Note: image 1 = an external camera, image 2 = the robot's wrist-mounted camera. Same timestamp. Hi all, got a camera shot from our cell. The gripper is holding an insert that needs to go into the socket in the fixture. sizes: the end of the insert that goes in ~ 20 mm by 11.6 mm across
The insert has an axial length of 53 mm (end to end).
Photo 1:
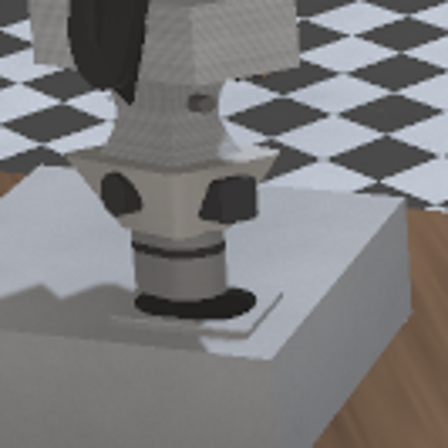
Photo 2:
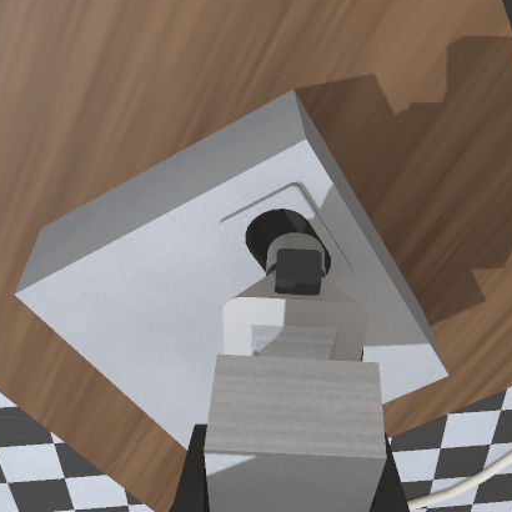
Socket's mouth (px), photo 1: (195, 301)
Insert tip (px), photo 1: (181, 289)
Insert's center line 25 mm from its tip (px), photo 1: (170, 149)
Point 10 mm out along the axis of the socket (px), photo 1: (191, 249)
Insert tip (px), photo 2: (295, 265)
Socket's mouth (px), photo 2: (289, 251)
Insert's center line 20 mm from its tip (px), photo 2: (292, 346)
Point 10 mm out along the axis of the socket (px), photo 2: (293, 282)
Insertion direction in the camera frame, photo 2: [-0.10, -0.55, 0.83]
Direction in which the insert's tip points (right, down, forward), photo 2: [0.02, -0.68, 0.73]
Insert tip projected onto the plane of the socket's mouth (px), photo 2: (294, 259)
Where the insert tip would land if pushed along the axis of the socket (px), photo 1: (182, 299)

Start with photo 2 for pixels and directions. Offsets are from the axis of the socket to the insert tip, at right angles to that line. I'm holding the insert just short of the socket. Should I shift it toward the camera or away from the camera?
I should shift it toward the camera.

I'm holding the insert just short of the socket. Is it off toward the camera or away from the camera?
It's off away from the camera.

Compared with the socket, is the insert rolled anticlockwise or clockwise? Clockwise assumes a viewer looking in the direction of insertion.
Clockwise

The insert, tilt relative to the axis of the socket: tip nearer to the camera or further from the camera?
Nearer

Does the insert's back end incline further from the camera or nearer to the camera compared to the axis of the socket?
Further
